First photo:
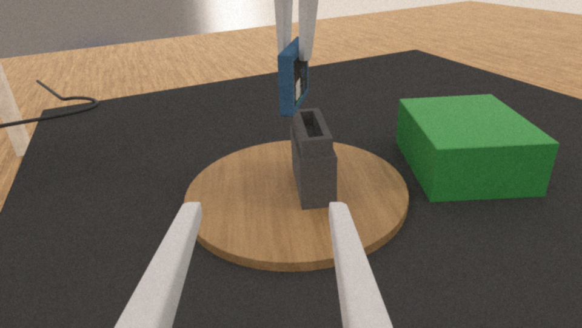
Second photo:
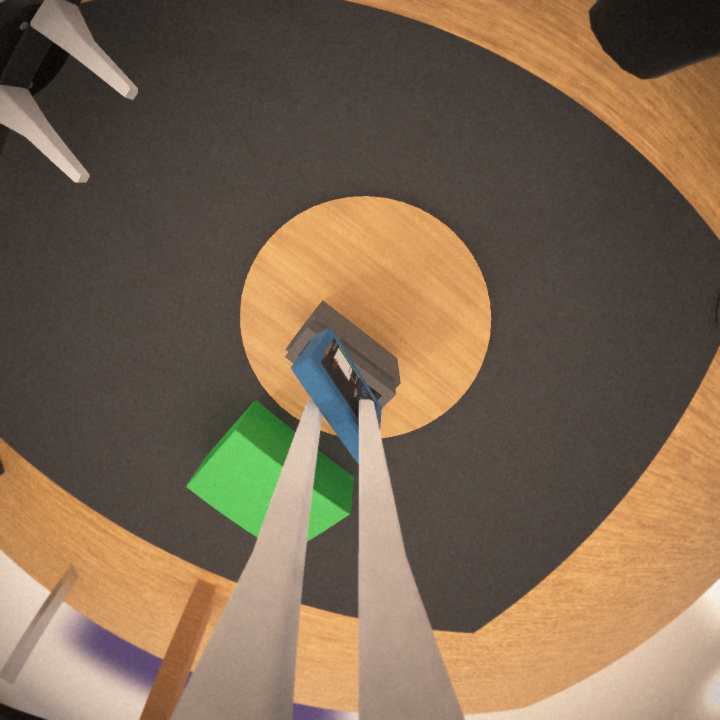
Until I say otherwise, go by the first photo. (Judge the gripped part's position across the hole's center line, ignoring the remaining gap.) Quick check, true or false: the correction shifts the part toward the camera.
False
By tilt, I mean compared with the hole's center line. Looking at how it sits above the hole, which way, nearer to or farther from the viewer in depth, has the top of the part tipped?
Toward the viewer
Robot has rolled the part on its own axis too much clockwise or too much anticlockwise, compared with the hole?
clockwise
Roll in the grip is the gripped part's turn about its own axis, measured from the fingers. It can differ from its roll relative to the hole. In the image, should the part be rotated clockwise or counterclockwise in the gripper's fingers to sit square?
clockwise
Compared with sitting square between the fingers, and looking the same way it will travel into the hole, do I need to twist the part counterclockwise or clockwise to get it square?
clockwise
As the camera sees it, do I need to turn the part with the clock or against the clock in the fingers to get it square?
with
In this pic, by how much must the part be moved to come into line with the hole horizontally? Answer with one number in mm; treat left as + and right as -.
-9.3 mm
